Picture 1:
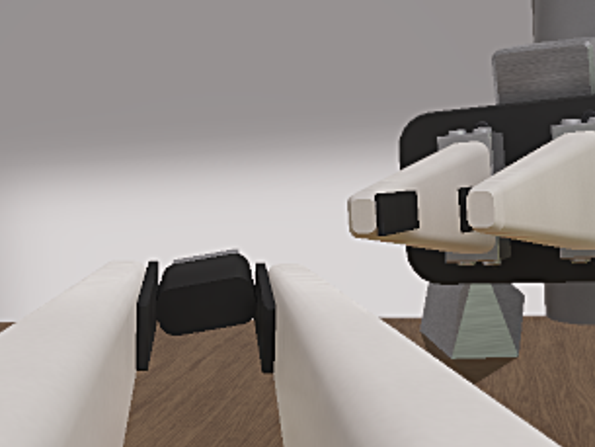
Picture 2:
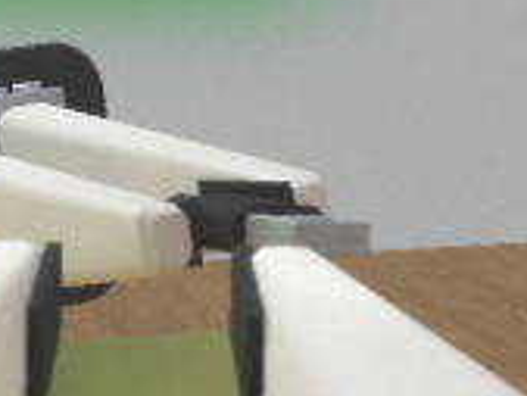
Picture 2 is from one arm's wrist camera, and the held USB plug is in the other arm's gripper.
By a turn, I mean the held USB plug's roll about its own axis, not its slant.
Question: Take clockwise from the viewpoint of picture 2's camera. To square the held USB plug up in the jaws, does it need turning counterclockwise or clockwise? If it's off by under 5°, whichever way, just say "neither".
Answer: counterclockwise

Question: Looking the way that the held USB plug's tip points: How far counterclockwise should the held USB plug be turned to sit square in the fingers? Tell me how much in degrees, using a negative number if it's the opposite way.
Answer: -11.5

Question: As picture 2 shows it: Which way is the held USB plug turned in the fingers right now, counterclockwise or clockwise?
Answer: clockwise
